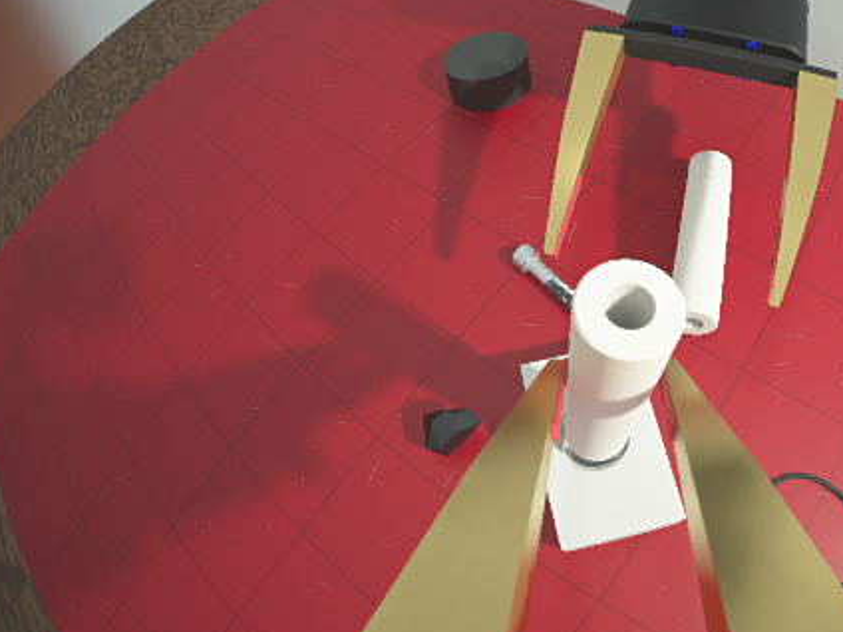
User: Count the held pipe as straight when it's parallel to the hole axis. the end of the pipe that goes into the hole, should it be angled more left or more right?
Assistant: right
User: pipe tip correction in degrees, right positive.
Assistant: 5.2
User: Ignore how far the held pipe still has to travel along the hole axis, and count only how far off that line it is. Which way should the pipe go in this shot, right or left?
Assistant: It should go left.
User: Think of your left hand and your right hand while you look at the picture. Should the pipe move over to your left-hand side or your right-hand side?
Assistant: It should move over to the left-hand side.
